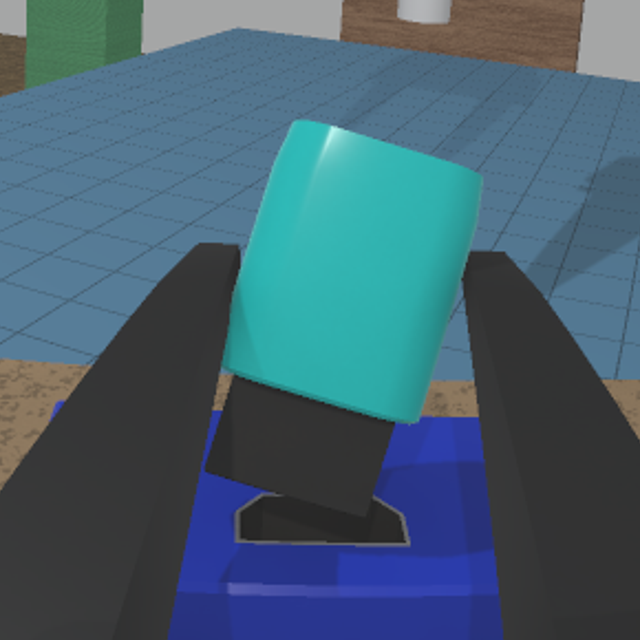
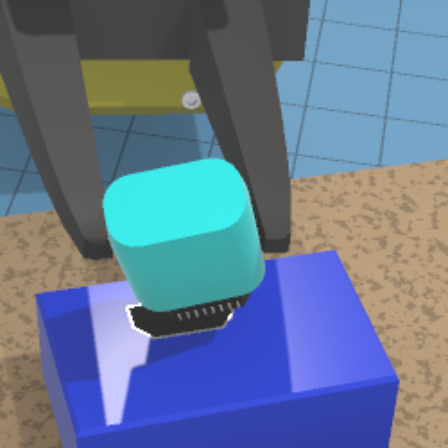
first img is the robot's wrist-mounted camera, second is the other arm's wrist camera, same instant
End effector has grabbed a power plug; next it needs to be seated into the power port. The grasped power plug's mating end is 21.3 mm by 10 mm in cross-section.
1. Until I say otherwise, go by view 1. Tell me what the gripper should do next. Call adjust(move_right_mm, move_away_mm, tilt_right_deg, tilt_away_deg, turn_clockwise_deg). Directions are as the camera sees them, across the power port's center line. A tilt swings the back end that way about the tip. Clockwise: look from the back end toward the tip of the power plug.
adjust(5.2, 1.1, -13, -25, -6)

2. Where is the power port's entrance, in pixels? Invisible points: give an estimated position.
(320, 519)

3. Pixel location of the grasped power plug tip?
(283, 489)

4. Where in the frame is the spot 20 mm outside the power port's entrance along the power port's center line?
(332, 392)

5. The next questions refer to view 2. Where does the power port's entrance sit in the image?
(182, 316)

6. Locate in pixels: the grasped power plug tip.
(205, 292)

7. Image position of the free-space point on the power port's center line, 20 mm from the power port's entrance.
(183, 245)

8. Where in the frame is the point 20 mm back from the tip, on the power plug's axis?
(193, 257)

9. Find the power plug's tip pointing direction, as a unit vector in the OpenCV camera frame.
[0.02, 0.27, 0.96]

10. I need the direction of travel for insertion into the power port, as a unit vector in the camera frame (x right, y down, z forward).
[-0.11, 0.68, 0.73]

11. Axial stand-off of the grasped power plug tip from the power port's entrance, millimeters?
5.2 mm

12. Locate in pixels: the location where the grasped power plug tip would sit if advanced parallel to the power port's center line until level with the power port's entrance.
(205, 310)

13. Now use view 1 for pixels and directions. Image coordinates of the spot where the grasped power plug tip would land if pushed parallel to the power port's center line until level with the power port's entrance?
(281, 520)

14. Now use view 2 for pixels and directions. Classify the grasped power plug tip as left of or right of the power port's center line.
right

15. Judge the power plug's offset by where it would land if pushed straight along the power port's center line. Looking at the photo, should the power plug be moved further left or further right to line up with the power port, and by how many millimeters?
Further left, 5.0 mm
